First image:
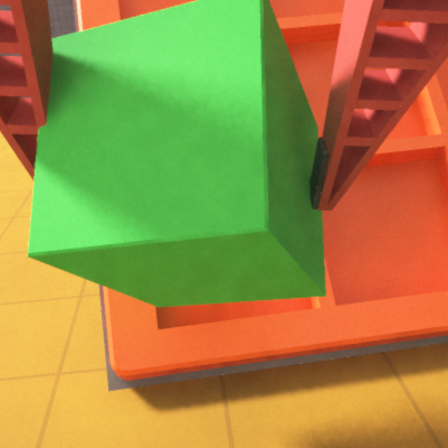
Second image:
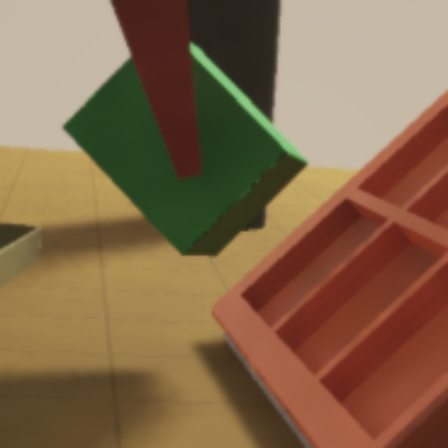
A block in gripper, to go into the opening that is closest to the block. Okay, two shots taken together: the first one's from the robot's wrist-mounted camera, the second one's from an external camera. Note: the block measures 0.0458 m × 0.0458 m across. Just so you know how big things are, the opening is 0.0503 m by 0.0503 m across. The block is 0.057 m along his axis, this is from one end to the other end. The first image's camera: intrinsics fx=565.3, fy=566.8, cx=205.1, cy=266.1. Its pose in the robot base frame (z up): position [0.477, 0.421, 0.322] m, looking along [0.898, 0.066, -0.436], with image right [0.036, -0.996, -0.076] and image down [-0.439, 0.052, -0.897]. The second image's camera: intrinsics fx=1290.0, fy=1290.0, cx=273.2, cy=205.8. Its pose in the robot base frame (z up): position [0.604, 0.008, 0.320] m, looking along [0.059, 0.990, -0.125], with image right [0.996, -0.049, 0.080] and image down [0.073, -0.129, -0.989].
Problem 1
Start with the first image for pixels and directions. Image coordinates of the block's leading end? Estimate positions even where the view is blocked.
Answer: [237, 219]
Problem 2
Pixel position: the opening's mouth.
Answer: [227, 242]
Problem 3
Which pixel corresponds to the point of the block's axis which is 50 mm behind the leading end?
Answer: [157, 138]
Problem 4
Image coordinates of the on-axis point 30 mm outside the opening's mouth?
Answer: [235, 201]
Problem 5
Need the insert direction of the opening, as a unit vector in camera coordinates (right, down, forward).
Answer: [-0.04, 0.32, 0.95]
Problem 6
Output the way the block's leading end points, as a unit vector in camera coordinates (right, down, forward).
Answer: [0.35, 0.23, 0.91]
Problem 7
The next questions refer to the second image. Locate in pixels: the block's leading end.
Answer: [249, 207]
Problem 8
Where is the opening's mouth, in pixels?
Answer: [310, 258]
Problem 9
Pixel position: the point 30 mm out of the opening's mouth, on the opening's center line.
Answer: [251, 192]
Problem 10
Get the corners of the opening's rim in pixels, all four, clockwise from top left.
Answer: [239, 294], [346, 197], [389, 218], [270, 328]
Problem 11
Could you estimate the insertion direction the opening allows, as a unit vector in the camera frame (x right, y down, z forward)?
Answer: [0.64, 0.73, 0.25]
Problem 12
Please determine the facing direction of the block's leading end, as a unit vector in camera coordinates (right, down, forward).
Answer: [0.68, 0.71, -0.16]
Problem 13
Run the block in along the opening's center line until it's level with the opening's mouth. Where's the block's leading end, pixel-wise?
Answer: [302, 266]
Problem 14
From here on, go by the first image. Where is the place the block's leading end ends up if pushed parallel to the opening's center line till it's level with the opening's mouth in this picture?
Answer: [229, 253]
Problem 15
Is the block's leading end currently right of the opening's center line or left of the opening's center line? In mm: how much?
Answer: Right, 1.4 mm
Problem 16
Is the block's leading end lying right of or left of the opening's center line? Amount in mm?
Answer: Right, 1.4 mm
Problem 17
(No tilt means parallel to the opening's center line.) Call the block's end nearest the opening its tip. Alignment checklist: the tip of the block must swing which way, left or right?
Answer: left
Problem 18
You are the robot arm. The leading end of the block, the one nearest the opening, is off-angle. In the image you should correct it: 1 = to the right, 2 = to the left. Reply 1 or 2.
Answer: 2
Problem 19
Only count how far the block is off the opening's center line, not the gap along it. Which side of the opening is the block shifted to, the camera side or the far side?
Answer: The camera side, 3.5 mm.
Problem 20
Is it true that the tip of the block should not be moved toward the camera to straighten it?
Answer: No
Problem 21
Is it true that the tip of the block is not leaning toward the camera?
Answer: Yes
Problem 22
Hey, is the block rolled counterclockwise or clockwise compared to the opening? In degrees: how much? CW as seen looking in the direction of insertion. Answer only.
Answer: Clockwise, 9 degrees
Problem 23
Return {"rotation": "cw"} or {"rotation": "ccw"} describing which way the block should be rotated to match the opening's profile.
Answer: {"rotation": "ccw"}
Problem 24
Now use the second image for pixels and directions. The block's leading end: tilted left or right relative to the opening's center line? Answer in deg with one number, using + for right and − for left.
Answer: 2
